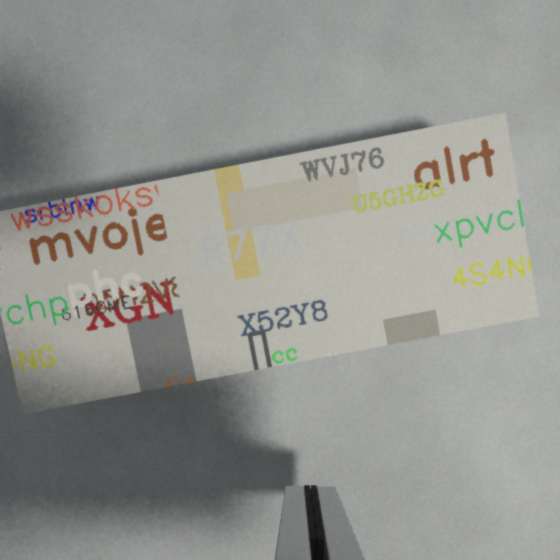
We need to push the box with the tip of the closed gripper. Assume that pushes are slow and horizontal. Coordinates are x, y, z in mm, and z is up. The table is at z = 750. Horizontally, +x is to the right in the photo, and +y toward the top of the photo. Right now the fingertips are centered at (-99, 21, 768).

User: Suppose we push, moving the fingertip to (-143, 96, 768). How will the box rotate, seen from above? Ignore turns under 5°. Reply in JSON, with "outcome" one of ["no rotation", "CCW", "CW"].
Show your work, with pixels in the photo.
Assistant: The push goes from (309, 507) to (169, 274).
In the photo, it goes mostly up.
The center of mass is at (262, 265).
The push's line passes left of the center of mass.
Pushing up, left of the center of mass, turns it clockwise.
Answer: {"outcome": "CW"}

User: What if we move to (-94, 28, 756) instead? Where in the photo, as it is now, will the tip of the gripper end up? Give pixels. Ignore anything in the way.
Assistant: (322, 466)
